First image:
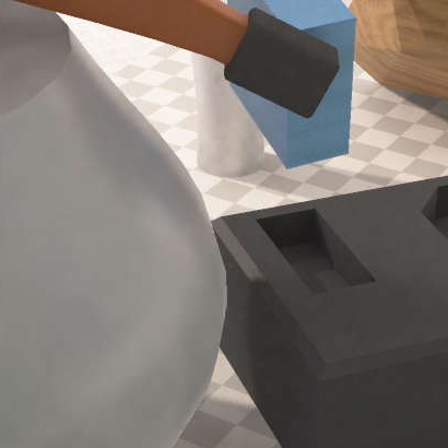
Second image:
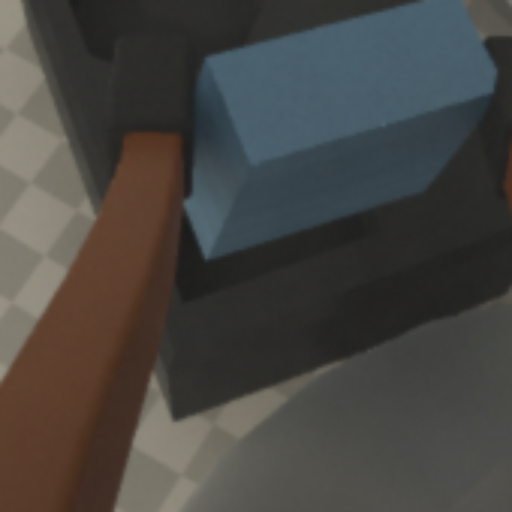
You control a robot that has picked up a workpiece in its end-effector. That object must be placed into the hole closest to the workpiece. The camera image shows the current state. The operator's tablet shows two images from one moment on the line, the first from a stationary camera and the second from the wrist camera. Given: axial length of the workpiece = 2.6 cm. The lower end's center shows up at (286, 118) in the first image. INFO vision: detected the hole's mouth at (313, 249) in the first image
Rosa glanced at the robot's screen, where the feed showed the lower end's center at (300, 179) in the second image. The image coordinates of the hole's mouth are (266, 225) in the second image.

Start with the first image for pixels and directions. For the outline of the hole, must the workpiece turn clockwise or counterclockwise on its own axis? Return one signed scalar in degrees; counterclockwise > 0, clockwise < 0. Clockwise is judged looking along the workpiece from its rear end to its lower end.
0

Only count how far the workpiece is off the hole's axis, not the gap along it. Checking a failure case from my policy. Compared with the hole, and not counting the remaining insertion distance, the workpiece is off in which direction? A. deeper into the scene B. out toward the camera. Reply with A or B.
B

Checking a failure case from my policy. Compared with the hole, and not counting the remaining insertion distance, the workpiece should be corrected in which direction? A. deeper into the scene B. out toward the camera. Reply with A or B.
A

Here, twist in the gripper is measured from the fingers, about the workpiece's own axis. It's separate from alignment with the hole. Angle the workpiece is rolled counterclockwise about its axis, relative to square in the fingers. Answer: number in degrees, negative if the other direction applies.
22

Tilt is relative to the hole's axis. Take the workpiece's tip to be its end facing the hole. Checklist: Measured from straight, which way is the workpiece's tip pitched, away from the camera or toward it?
The tip is pitched 9° away from the camera.

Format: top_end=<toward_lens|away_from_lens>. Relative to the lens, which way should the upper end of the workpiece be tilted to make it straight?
top_end=away_from_lens

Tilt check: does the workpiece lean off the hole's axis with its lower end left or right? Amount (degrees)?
Right, 1°

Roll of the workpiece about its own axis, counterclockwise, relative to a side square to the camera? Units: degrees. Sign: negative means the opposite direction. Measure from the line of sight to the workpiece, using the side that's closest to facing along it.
23
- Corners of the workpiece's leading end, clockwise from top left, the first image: (229, 84), (287, 71), (348, 153), (286, 169)
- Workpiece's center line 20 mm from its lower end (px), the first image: (288, 17)
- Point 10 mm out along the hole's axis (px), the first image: (316, 203)
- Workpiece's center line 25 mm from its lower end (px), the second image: (357, 79)
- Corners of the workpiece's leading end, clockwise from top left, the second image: (169, 167), (385, 105), (424, 190), (206, 260)
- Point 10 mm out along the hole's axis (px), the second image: (269, 196)
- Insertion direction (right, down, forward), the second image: [-0.02, 0.48, 0.88]
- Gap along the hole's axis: 29 mm
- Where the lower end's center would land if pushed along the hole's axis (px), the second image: (286, 267)
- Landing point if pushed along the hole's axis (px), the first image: (282, 256)
